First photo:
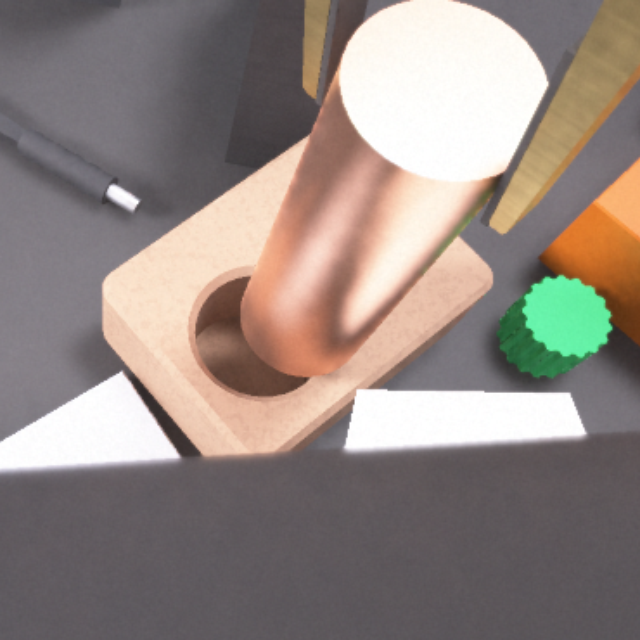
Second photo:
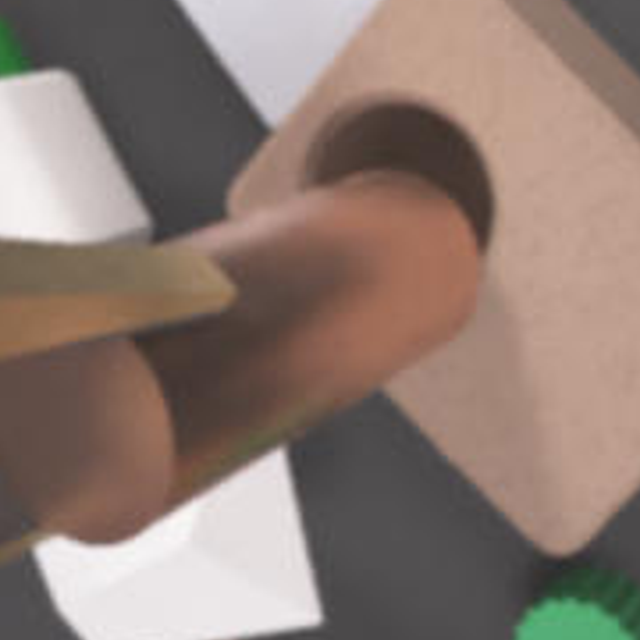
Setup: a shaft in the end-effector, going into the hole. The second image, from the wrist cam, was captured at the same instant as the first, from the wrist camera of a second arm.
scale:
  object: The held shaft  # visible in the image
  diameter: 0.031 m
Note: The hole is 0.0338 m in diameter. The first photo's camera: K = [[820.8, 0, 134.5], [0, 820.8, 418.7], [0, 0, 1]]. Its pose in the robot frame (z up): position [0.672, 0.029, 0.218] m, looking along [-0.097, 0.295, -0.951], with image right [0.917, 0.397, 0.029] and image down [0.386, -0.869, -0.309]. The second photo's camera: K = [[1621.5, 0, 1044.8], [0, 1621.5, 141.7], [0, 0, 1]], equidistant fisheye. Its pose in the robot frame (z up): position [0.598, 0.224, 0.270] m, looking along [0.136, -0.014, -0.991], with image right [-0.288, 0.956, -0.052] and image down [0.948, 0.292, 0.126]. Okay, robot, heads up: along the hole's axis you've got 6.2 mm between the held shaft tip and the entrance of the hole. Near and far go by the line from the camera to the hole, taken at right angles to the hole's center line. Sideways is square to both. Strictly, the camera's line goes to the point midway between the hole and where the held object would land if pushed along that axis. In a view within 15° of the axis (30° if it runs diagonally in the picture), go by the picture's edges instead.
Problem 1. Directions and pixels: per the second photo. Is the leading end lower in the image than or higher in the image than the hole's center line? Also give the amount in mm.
Lower, 8.9 mm
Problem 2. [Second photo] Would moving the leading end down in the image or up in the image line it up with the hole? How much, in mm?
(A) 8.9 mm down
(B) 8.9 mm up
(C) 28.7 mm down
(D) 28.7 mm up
B
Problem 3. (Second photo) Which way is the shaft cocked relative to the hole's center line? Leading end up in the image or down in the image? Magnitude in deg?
0 deg
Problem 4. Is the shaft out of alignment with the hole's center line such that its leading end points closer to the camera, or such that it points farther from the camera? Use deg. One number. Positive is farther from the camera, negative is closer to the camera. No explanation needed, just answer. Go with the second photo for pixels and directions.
-2
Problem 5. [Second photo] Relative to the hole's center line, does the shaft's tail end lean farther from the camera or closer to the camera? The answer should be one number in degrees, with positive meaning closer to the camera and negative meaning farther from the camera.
-2
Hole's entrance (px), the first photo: (262,331)
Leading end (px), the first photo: (302,317)
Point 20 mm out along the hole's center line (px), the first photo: (277,295)
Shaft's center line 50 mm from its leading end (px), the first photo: (366,213)
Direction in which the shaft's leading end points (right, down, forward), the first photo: [-0.05, 0.27, 0.96]
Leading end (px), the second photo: (395,264)
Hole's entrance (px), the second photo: (396,204)
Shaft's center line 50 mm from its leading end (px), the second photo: (229,344)
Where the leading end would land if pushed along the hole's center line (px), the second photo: (411,257)
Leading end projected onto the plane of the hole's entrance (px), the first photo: (297,327)
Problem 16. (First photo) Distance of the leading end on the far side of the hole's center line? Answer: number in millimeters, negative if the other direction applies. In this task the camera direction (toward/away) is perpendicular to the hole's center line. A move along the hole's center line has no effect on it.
4.9
